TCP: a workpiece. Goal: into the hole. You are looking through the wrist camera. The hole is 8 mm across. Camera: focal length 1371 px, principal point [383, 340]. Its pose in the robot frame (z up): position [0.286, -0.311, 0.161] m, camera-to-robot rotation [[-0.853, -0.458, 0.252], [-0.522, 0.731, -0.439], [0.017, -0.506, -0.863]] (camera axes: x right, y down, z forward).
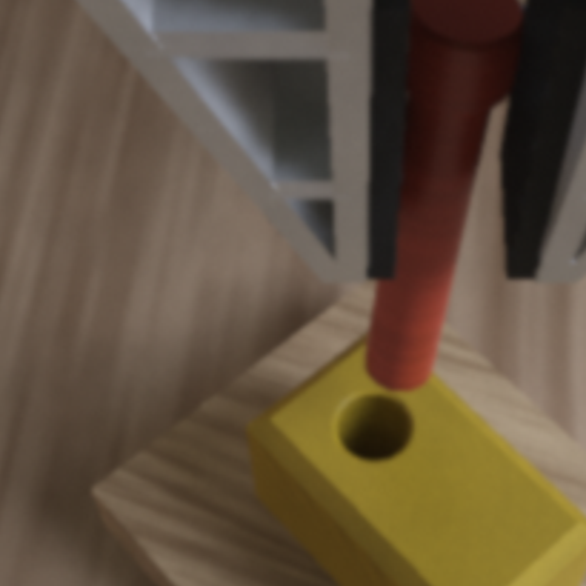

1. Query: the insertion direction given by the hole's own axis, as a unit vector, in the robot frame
[0.00, 0.00, -1.00]
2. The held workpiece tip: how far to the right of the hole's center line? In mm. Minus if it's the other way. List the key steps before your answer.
Tip at [398, 363], hole at [373, 425]
Gap along the axis ≈ 11.2 mm
Pushed straight in, it lands at [395, 415]
Its miss has a component of 21.8 px to the right
Scale that way ≈ 9.46 px/mm
Offset = 21.8 / 9.46 = 2.3 mm
Answer: 2.3
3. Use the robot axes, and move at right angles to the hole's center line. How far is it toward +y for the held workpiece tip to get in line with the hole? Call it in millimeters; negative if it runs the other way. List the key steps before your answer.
Move to the right ≈ -2.3 mm, along [-0.87, -0.49, 0.00]
Move away from the viewer ≈ -1.3 mm, along [0.49, -0.87, 0.00]
y: -2.3 × -0.49 + -1.3 × -0.87 = 2.3 mm
Answer: 2.3
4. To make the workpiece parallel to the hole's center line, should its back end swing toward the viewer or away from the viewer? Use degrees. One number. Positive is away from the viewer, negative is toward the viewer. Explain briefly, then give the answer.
Tip at [398, 363]
30 mm back along its center line: [440, 144]
If it were straight, that would be at [408, 179]
The difference has a component of 39.0 px away from the viewer
At about 9.84 px/mm, that's 39.0 / 9.84 = 4.0 mm
Its back end leans asin(4.0 / 30) = 8° that way, so its tip points toward the viewer
Answer: -8
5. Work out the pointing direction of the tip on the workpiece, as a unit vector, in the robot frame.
[0.01, 0.16, -0.99]
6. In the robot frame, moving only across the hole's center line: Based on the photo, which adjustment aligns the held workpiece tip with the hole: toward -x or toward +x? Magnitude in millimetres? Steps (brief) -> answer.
Move to the right ≈ -2.3 mm, along [-0.87, -0.49, 0.00]
Move away from the viewer ≈ -1.3 mm, along [0.49, -0.87, 0.00]
x: -2.3 × -0.87 + -1.3 × 0.49 = 1.4 mm
Answer: 1.4 mm +x
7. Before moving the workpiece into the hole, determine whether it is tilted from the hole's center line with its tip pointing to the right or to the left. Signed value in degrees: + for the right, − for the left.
-5
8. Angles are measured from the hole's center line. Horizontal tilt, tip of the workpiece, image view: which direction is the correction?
Right
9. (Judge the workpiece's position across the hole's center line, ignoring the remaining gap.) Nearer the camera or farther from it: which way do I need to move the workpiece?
Nearer the camera.
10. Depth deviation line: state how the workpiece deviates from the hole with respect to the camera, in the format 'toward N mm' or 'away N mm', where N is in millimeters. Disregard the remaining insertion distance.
away 1.3 mm
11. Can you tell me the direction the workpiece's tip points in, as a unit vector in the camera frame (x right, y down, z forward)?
[-0.11, 0.61, 0.79]
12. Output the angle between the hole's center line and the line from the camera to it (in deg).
27
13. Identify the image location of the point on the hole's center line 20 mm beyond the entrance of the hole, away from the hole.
[375, 328]
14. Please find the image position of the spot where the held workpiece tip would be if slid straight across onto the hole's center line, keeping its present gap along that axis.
[374, 374]
